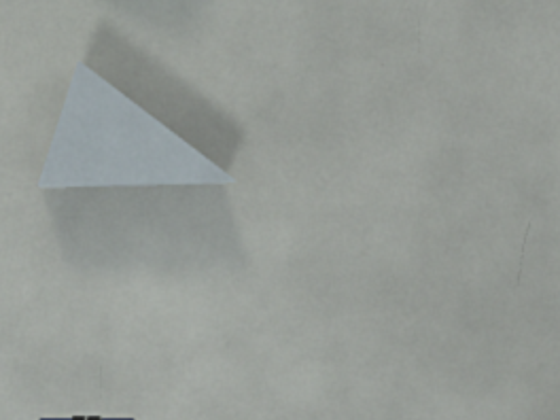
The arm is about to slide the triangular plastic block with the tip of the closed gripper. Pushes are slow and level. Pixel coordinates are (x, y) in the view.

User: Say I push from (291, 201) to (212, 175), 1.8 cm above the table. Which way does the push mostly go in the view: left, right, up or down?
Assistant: left

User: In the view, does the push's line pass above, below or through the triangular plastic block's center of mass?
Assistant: Through it

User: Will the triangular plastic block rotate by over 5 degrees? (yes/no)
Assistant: no
